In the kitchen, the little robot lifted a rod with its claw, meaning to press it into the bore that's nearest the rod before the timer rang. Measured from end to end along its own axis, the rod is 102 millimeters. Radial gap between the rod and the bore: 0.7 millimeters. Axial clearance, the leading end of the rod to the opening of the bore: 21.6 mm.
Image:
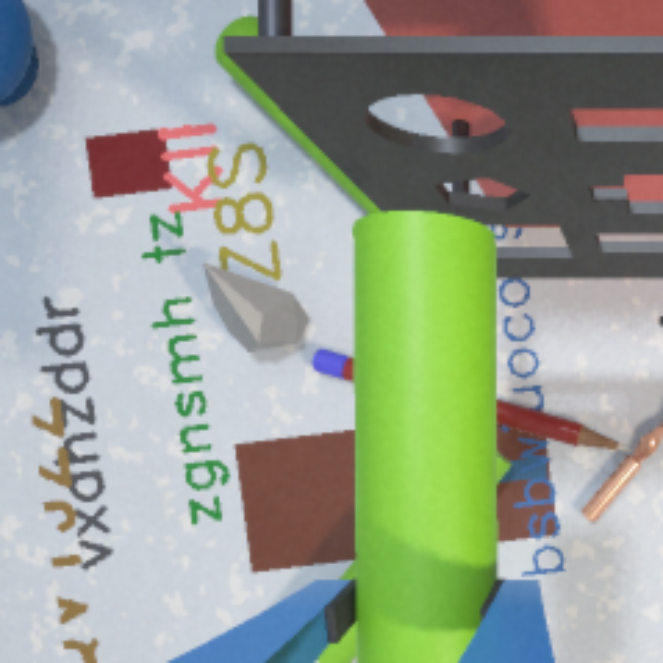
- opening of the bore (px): (438, 126)
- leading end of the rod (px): (425, 233)
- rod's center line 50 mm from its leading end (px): (427, 524)
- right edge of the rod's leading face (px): (495, 238)
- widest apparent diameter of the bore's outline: 144 px
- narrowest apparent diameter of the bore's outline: 56 px
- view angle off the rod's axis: 74°
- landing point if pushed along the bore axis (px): (424, 106)
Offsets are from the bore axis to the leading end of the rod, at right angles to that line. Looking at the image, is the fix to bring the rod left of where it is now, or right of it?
The fix is to bring it right.
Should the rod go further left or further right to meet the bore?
right
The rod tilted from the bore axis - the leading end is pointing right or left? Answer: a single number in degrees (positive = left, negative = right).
0
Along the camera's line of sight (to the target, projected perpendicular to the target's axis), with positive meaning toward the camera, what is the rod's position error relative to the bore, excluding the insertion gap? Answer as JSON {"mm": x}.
{"mm": 7.9}
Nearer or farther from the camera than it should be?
nearer
